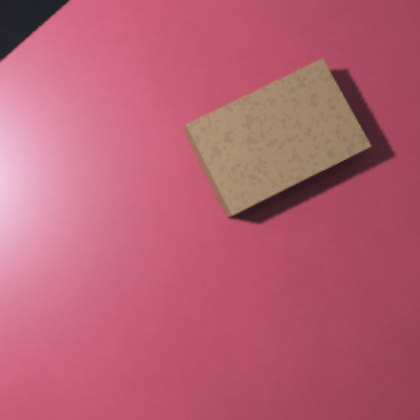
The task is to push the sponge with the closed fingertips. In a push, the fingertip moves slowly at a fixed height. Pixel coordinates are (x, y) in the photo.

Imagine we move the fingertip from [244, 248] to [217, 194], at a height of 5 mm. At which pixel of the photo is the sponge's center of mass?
[273, 139]

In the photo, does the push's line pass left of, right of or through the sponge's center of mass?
Left of it

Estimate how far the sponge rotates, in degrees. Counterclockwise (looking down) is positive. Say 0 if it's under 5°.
-19
